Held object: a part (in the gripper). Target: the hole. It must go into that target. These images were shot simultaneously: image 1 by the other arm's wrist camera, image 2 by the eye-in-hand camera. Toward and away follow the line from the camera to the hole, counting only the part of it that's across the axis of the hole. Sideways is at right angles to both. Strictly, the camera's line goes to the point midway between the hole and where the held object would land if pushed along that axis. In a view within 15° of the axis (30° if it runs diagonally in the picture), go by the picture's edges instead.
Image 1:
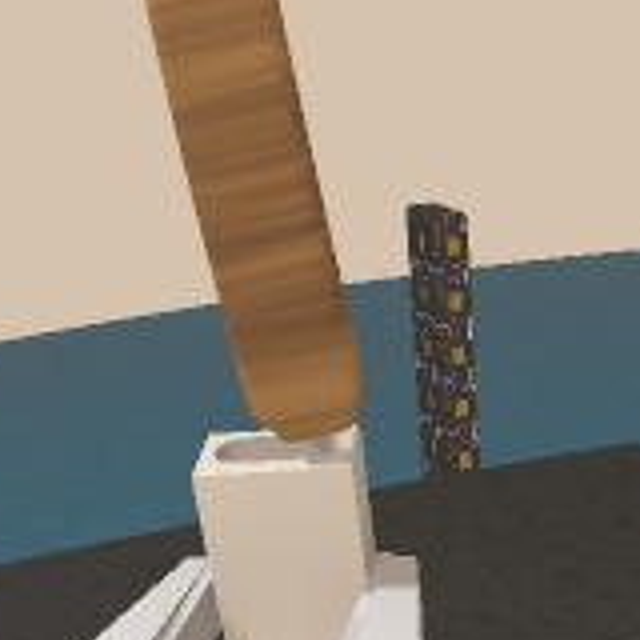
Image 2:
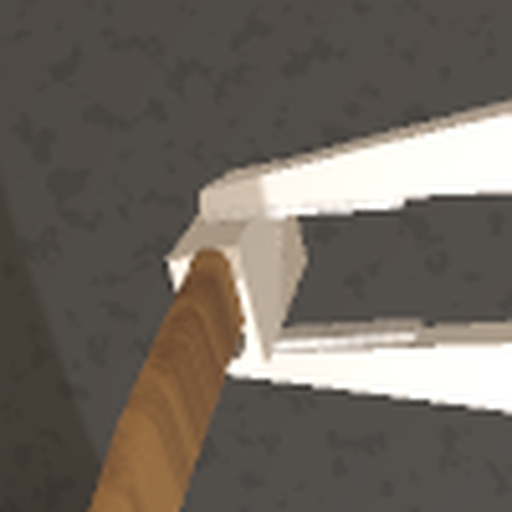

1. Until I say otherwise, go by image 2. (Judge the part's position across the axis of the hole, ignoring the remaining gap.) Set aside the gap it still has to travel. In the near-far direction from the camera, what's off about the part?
It's too near the camera.
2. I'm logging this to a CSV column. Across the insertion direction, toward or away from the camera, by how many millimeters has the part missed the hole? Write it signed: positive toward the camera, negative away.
6.1
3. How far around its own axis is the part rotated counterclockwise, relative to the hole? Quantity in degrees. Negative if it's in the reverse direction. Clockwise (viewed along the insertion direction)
1
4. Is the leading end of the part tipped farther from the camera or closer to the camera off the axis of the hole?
Closer
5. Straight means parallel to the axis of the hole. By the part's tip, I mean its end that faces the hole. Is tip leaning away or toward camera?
toward
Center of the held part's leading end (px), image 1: [317, 432]
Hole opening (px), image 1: [277, 447]
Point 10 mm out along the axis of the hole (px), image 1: [265, 369]
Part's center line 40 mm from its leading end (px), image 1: [231, 90]
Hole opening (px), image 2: [216, 314]
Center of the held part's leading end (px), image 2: [223, 279]
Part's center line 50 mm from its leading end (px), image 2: [151, 460]
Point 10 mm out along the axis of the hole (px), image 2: [206, 335]
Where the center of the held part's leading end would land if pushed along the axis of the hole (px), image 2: [226, 273]
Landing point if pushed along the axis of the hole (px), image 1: [320, 455]
